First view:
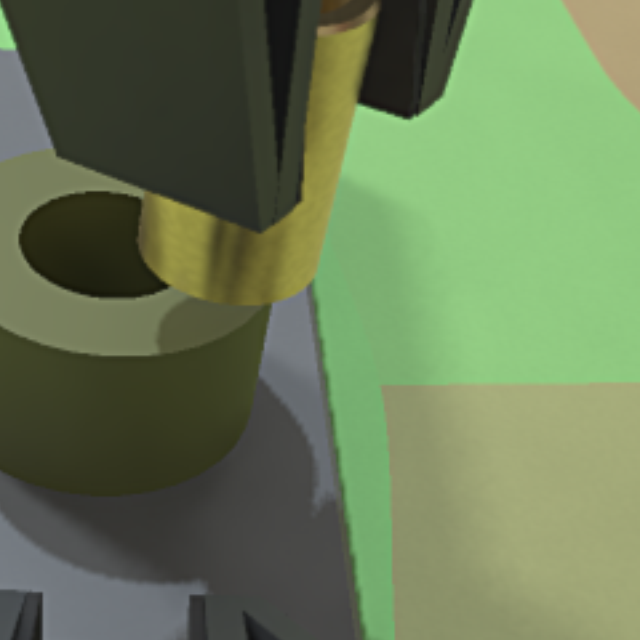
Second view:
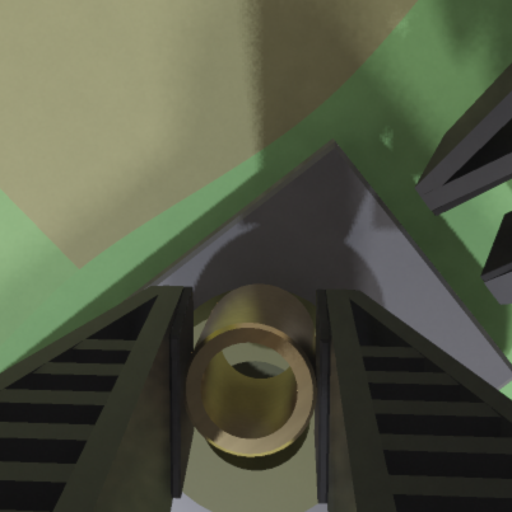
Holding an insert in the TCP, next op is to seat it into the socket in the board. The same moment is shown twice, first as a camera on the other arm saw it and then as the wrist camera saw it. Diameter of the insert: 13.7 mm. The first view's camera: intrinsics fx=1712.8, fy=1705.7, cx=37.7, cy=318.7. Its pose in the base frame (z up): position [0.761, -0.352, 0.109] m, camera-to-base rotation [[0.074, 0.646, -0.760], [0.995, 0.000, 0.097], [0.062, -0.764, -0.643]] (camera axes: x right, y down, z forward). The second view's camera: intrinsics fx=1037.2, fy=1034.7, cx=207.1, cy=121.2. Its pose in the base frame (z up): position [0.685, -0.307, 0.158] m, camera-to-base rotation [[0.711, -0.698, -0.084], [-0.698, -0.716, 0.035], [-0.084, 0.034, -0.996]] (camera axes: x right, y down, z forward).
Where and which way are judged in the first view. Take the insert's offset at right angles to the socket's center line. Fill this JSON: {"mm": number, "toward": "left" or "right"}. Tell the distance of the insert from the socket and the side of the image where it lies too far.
{"mm": 9.4, "toward": "right"}

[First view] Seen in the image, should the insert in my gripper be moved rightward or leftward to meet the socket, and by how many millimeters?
Leftward, 9.4 mm

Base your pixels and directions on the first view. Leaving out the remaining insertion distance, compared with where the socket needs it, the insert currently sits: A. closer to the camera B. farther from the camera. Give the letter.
A

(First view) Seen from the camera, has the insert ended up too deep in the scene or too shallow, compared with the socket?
Too shallow
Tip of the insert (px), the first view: (228, 247)
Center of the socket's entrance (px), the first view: (107, 243)
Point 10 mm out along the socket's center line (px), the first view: (118, 140)
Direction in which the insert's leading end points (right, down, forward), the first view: [-0.08, 0.76, 0.64]
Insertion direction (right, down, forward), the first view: [-0.06, 0.76, 0.64]
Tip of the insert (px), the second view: (259, 339)
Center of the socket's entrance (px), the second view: (254, 416)
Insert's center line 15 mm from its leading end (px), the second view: (253, 370)
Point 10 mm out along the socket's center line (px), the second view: (251, 442)
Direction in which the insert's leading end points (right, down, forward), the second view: [0.10, -0.02, 0.99]
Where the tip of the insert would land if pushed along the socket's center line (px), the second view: (261, 327)
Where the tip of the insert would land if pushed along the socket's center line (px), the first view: (217, 312)
